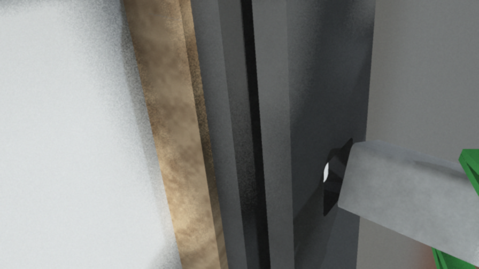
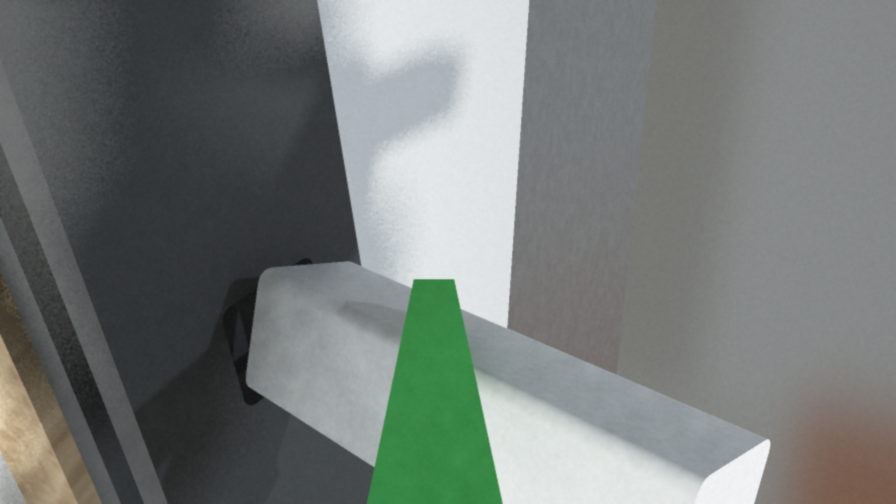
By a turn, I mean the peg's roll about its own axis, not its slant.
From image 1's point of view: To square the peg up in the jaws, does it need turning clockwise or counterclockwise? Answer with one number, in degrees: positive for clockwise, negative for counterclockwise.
-24

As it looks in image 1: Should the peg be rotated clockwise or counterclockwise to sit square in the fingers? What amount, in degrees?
counterclockwise, 24°
